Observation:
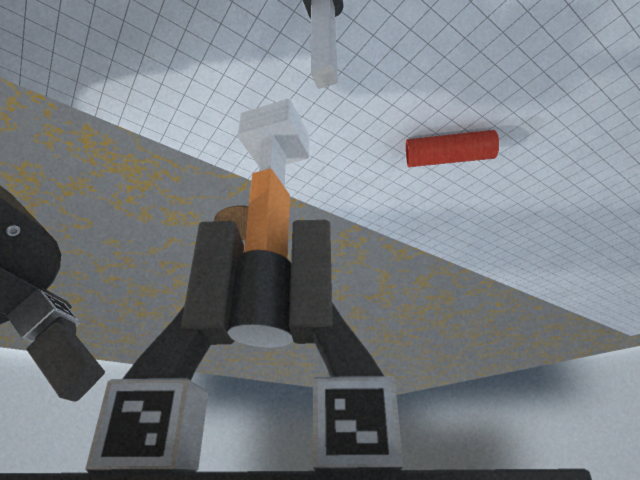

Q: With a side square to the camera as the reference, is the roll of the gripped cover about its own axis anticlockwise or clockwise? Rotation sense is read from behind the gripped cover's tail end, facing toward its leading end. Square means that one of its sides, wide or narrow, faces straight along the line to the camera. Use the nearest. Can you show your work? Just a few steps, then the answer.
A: Across its leading end, its midline runs from [252, 132] to [300, 118]
Square to the camera, that would run from [248, 122] to [302, 128]
So it's rolled about 28° anticlockwise
Answer: Anticlockwise
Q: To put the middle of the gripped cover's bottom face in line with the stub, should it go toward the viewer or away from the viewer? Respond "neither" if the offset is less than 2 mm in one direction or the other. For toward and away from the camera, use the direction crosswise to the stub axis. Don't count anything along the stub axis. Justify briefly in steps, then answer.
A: Leading end at [275, 125], stub at [324, 77]
Gap along the axis ≈ 18.7 mm
Pushed straight on, it lands at [278, 88]
Its miss has a component of 13.6 px away from the viewer
Scale that way ≈ 2.38 px/mm
Offset = 13.6 / 2.38 = 5.7 mm
Answer: Toward
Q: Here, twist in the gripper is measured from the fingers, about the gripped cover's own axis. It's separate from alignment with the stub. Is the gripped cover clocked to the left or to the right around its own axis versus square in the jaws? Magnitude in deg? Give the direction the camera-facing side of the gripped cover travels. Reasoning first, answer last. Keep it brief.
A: Across its leading end, its midline runs from [252, 132] to [300, 118]
Square in the fingers, that would run from [249, 125] to [302, 125]
So it's rolled about 19° to the left
Answer: 19° left
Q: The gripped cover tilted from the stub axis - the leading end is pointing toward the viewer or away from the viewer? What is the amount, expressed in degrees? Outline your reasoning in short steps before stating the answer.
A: If it were straight, the gripped cover would be seen about 44° from end-on
It's seen about 44° from end-on
Its tail end leans 44 - 44 = 0°
Answer: 0°
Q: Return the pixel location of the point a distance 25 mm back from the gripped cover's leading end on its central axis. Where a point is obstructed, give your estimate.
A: [271, 183]
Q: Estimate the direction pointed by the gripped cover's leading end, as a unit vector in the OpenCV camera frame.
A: [-0.01, -0.86, 0.51]
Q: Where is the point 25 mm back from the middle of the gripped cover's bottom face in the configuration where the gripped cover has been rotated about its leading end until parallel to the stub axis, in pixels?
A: [271, 183]
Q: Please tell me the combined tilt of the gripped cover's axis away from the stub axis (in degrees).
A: 0
